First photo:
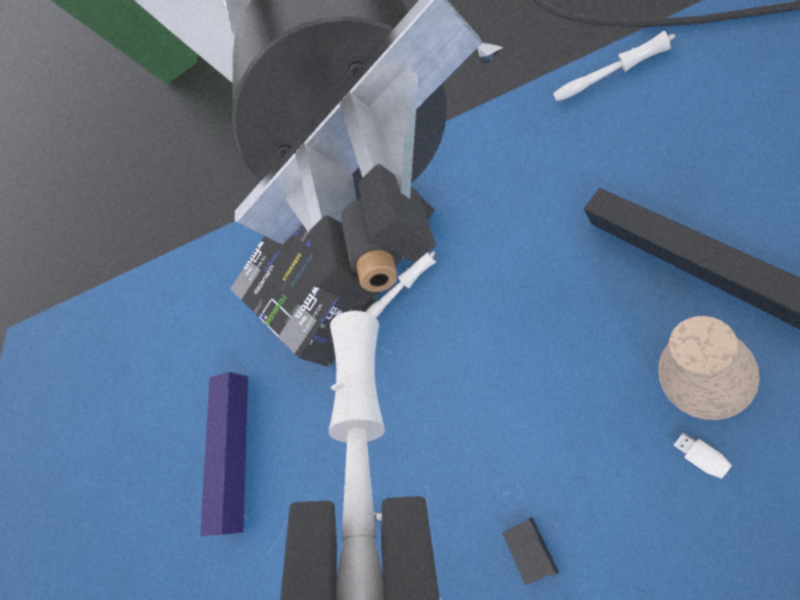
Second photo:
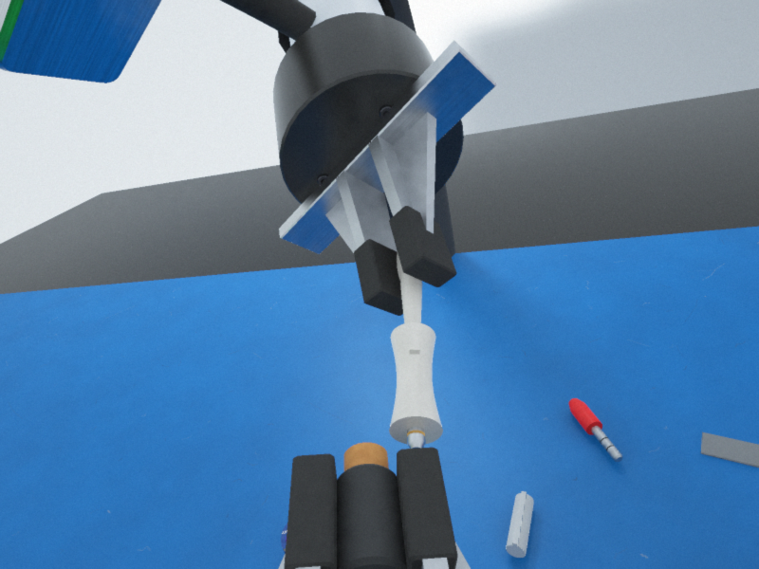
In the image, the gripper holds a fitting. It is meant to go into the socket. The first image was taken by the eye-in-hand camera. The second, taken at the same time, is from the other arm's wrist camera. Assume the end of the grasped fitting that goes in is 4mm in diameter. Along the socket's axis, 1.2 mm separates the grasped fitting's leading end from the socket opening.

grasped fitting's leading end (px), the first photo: [354, 311]
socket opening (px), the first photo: [379, 280]
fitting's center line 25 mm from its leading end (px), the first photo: [356, 401]
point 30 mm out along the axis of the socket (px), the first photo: [404, 389]
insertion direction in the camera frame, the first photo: [-0.19, -0.77, 0.61]
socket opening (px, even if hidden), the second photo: [365, 454]
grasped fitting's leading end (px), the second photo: [416, 450]
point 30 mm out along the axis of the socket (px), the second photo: [360, 352]
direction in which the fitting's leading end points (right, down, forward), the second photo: [-0.04, 0.68, -0.73]
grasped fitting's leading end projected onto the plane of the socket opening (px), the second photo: [417, 455]
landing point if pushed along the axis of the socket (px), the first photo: [353, 307]
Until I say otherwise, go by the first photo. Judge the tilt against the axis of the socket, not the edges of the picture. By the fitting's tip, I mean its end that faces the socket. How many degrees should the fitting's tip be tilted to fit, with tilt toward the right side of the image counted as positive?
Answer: -7.4°
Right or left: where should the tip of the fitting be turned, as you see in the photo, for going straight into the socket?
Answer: left
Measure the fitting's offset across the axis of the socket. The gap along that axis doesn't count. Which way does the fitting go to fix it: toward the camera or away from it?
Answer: Toward the camera, 8.2 mm.
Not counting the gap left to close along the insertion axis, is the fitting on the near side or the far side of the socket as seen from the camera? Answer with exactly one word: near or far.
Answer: far
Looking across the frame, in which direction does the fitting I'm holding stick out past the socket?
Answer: To the left.
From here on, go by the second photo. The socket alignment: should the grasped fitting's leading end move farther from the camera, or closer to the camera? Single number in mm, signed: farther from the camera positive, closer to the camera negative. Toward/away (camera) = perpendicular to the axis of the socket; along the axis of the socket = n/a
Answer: -2.2
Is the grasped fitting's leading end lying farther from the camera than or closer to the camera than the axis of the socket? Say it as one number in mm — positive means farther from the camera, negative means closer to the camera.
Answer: +2.2
